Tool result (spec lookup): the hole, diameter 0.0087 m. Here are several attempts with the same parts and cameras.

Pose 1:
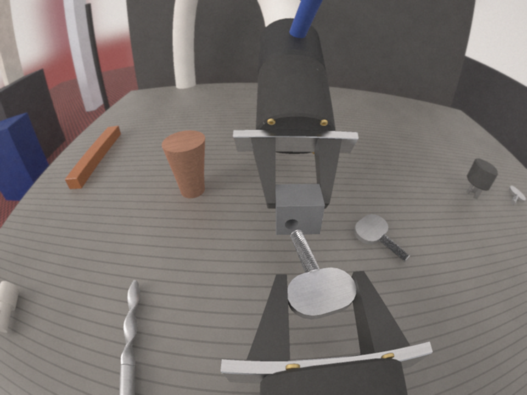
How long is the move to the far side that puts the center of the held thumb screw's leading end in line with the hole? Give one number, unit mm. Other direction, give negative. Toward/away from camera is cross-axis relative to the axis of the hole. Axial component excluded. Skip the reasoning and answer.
-0.6
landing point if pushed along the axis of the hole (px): (295, 224)
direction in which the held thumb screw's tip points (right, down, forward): [-0.22, -0.60, 0.77]

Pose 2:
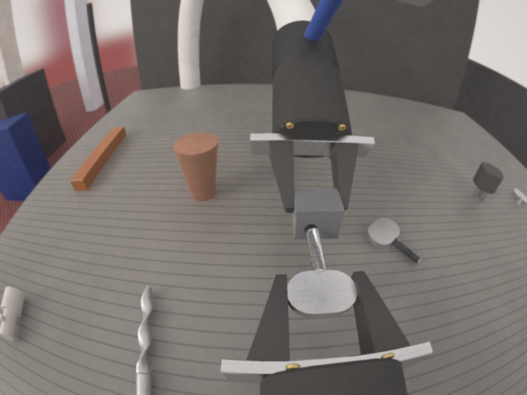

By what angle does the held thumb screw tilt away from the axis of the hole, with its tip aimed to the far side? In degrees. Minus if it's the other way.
-1

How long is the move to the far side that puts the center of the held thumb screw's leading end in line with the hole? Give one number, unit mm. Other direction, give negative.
1.5
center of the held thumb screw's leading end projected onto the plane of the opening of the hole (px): (312, 227)
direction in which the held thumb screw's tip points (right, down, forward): [0.02, -0.63, 0.78]

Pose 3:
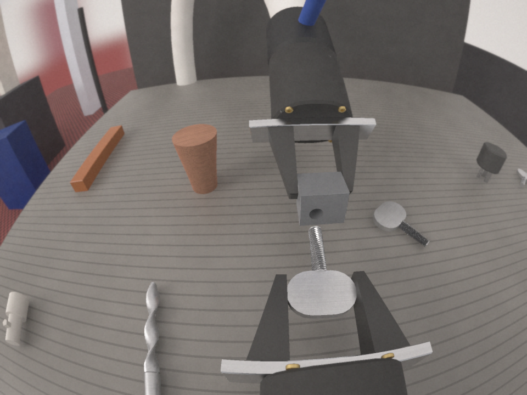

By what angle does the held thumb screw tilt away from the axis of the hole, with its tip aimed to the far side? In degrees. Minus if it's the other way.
-3

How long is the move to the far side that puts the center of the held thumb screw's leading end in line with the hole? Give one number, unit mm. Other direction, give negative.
-5.2
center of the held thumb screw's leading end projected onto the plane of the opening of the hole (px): (313, 221)
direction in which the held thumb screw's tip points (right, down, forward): [0.04, -0.68, 0.73]

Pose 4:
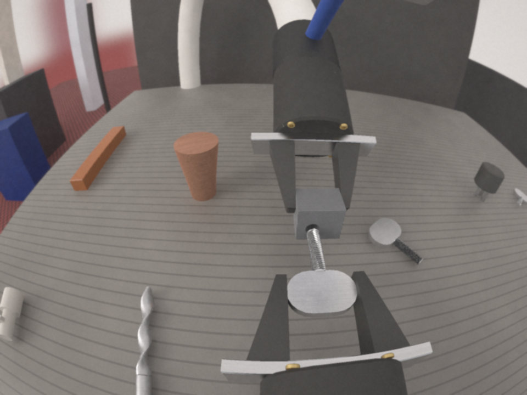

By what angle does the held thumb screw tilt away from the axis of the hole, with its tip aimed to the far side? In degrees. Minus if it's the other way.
0

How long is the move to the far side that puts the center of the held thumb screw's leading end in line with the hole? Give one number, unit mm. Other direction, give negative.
0.0
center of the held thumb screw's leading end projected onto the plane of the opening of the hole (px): (312, 229)
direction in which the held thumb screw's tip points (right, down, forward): [0.03, -0.61, 0.79]

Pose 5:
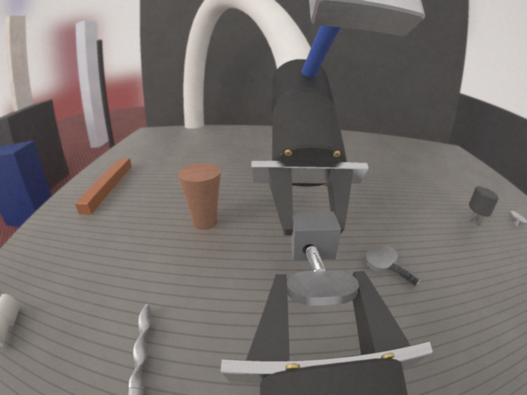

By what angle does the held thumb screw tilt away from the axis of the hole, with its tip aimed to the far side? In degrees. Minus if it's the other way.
15

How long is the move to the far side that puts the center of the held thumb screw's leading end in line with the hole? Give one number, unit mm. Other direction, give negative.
-1.0
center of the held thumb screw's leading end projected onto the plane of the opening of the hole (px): (311, 250)
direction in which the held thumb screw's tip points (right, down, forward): [0.05, -0.21, 0.98]

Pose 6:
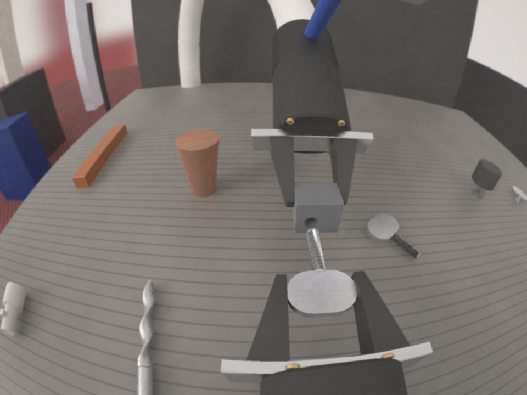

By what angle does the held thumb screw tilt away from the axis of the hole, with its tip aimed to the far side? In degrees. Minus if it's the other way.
0

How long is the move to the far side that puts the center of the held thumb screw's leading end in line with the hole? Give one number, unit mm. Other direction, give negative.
0.0
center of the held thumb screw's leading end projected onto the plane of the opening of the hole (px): (311, 222)
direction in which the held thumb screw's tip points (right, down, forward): [0.02, -0.62, 0.79]

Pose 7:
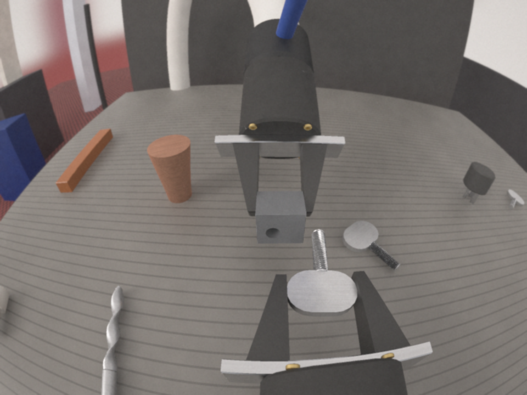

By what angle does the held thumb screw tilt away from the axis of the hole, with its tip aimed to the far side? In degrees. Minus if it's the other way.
2
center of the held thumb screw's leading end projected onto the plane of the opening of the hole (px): (318, 233)
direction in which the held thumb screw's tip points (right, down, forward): [0.10, -0.60, 0.80]

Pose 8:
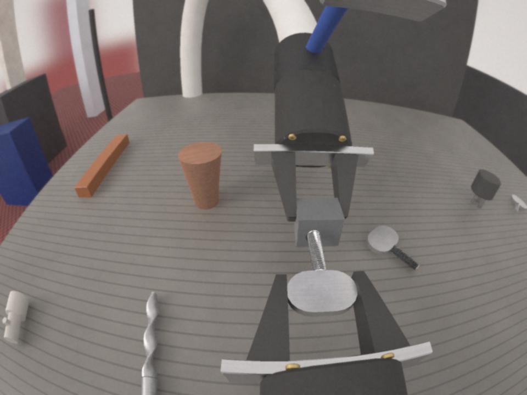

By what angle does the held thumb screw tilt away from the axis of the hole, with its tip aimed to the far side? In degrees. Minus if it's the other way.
1

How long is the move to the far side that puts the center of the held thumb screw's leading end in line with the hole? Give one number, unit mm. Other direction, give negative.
7.2
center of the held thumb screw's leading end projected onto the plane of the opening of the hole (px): (312, 228)
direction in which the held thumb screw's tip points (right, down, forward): [0.04, -0.58, 0.81]
